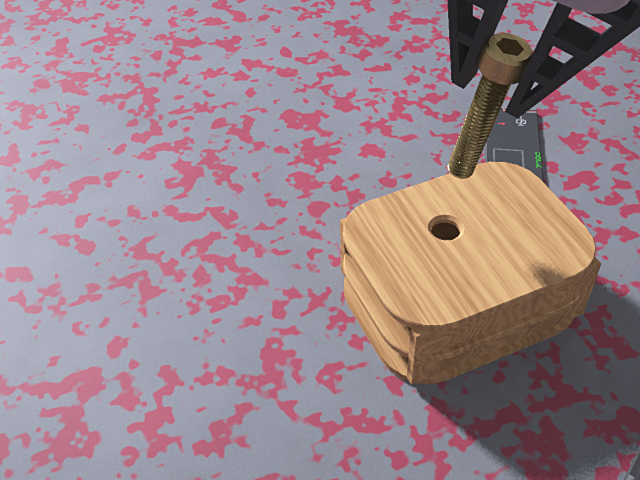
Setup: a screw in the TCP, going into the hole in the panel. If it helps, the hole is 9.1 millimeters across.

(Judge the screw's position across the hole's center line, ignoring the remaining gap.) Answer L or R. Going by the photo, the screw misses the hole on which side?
R
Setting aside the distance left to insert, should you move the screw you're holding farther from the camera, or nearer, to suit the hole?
Nearer
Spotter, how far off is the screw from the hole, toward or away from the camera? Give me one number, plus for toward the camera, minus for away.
-5 mm
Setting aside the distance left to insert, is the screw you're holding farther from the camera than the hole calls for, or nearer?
Farther
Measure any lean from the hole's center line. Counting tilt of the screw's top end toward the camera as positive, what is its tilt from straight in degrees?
4°
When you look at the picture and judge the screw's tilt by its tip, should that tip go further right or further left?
The tip should go further right.
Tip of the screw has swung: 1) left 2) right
1
